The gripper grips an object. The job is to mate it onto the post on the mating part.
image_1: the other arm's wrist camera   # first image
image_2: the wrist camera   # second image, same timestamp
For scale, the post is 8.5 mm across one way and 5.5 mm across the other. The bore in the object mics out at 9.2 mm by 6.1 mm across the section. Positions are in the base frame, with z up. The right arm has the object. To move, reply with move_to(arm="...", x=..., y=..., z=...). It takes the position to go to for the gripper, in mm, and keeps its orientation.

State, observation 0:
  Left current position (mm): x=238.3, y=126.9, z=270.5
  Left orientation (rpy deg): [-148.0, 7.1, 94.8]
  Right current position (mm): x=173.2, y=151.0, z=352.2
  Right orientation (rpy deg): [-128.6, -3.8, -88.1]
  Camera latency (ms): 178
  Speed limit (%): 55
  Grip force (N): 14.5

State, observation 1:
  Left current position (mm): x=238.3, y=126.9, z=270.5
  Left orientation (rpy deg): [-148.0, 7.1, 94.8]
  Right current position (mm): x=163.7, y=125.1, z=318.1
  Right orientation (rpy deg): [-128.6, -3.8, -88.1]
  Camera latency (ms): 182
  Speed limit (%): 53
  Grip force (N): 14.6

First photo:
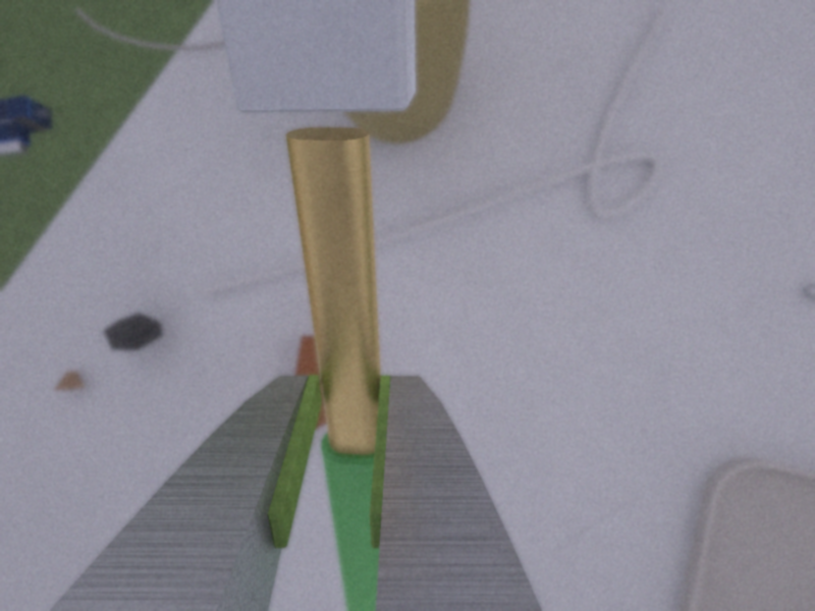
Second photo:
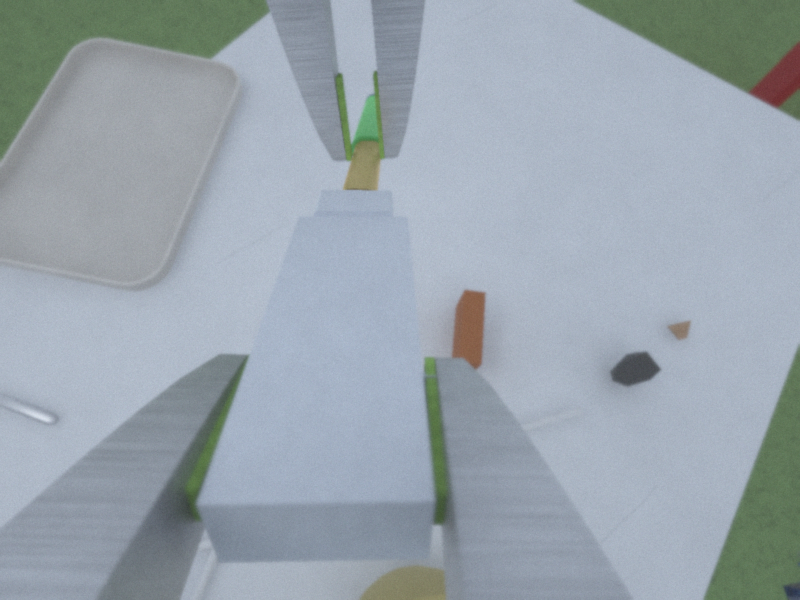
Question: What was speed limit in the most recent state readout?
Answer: 53%
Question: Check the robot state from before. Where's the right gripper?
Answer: x=163.7, y=125.1, z=318.1
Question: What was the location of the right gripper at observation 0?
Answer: x=173.2, y=151.0, z=352.2
